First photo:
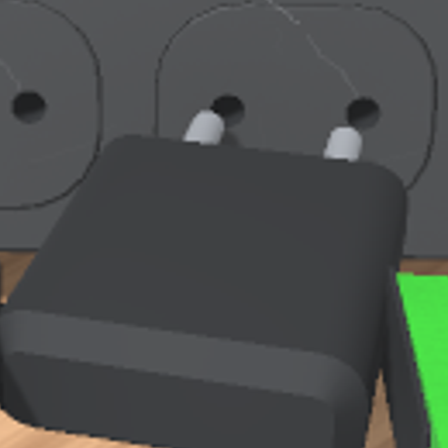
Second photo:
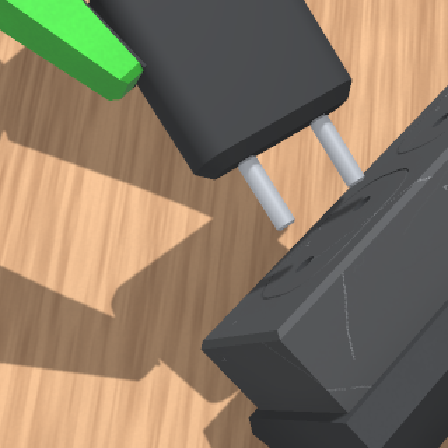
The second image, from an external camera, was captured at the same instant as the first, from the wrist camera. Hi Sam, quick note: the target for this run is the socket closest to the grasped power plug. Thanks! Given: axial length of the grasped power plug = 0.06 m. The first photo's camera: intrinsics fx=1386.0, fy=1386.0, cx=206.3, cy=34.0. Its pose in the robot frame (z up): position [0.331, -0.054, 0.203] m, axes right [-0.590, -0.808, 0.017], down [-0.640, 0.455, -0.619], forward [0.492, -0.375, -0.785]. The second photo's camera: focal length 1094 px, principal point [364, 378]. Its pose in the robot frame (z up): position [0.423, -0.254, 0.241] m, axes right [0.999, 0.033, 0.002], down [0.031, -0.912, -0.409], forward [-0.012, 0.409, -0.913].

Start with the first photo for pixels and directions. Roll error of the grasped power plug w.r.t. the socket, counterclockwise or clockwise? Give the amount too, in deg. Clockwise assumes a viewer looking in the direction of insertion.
0 degrees
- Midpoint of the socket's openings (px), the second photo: [333, 233]
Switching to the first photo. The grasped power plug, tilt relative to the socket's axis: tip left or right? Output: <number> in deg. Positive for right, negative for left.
14
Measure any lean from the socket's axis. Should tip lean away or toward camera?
away
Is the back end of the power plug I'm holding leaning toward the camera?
No.
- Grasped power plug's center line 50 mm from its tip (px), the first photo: [189, 347]
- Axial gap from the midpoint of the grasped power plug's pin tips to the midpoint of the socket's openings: 5.7 mm
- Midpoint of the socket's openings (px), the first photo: [295, 112]
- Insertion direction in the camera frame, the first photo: [0.00, -0.30, 0.96]
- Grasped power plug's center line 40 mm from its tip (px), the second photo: [218, 37]
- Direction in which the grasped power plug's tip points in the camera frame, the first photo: [0.23, -0.39, 0.89]
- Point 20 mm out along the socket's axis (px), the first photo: [305, 167]
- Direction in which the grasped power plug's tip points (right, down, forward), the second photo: [0.53, 0.84, 0.13]
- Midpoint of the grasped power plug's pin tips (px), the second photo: [322, 204]
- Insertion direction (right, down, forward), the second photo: [0.64, 0.70, 0.31]
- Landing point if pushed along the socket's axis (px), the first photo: [275, 116]
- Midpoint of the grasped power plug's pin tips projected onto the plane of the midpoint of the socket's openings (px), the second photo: [340, 224]
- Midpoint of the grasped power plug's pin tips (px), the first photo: [277, 131]
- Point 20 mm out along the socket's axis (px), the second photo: [270, 160]
